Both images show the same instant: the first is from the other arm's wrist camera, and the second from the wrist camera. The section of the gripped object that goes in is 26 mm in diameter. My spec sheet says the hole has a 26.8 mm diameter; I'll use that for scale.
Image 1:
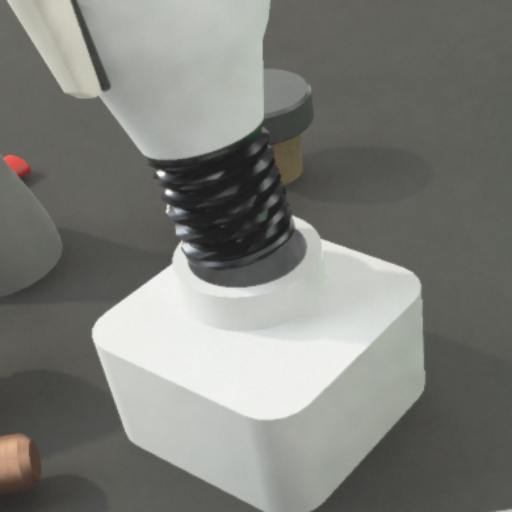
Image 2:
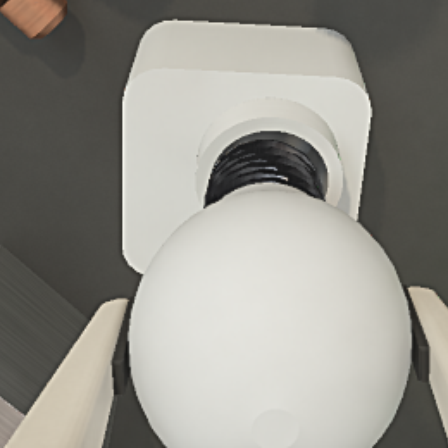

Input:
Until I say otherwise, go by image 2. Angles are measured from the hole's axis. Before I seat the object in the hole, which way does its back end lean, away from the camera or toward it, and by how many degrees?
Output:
Toward the camera, by 10.2 degrees.
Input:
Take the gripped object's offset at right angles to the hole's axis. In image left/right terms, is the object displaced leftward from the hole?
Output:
Yes
